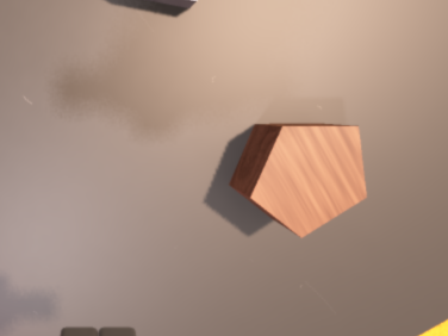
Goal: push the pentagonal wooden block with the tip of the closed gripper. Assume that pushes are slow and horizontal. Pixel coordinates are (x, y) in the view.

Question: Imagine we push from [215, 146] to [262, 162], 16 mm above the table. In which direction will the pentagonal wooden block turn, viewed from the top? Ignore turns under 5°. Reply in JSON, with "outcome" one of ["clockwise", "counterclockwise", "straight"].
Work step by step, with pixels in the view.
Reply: In the view, it goes mostly right.
The center of mass is at [294, 173]. Projected to the push's height, it's at [290, 171].
The push's line passes through the center of mass.
Pushing right, through the center of mass, slides it with almost no turn.
Answer: {"outcome": "straight"}
